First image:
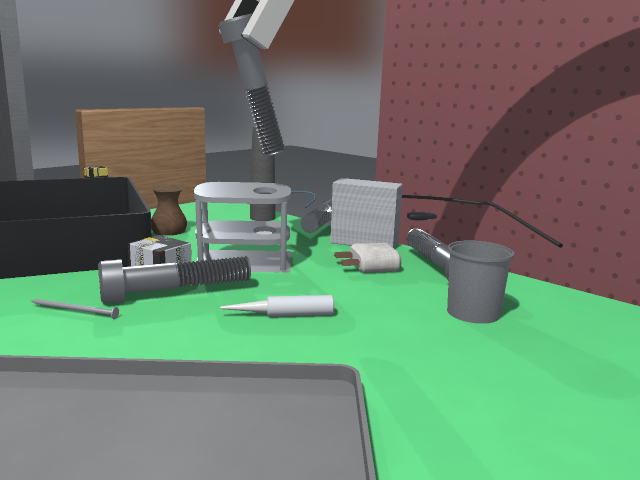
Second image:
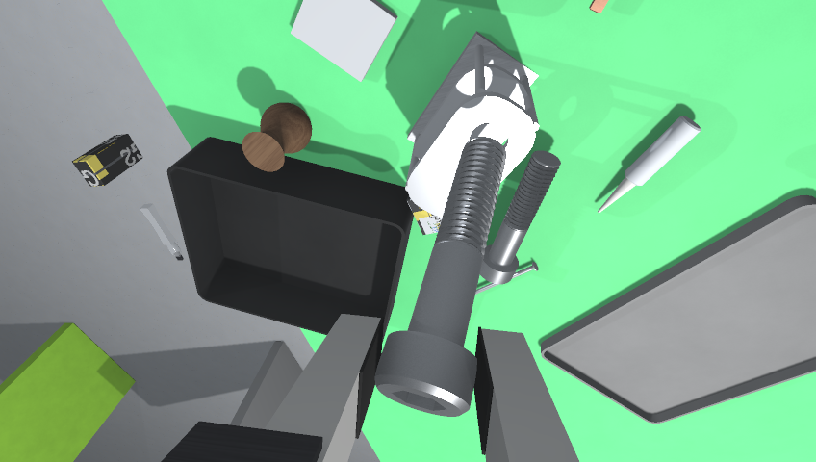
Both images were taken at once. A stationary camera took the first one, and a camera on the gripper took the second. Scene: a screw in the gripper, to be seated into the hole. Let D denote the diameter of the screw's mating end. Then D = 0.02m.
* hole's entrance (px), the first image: (264, 190)
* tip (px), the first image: (275, 152)
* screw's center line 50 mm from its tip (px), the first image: (258, 94)
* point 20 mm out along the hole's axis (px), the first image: (265, 167)
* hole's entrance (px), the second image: (488, 140)
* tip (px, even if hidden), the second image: (484, 152)
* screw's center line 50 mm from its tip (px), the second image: (460, 242)
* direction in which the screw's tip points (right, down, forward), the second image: [0.28, -0.79, 0.54]
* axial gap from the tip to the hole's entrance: 31.0 mm
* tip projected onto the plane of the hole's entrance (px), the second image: (483, 119)
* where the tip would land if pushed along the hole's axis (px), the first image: (274, 187)

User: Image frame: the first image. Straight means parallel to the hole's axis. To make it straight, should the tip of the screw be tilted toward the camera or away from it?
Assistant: The tip should be tilted 3° away from the camera.

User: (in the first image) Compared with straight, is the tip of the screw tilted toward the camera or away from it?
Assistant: The tip is tilted 3° toward the camera.

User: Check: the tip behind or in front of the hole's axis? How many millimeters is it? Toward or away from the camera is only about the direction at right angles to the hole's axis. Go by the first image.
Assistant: behind, 9.0 mm

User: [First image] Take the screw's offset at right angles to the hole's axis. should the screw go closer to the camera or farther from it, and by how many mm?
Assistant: closer to the camera, 9.0 mm

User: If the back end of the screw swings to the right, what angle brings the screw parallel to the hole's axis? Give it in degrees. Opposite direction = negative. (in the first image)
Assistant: 16

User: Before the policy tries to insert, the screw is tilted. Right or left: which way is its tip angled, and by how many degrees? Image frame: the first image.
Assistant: Right, 16 degrees

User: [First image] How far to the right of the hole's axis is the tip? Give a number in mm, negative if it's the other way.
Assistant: 8.3

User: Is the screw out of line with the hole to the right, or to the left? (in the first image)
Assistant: right
